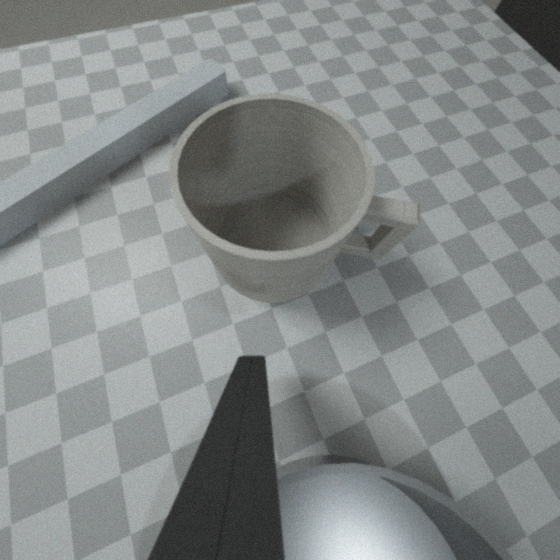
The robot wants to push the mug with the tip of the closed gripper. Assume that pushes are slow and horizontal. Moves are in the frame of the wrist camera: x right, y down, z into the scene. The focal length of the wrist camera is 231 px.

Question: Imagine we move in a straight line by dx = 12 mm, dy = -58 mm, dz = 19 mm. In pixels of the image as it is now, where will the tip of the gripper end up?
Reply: [276, 248]

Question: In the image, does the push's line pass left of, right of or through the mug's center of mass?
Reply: Through it

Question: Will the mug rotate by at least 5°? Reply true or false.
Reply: false
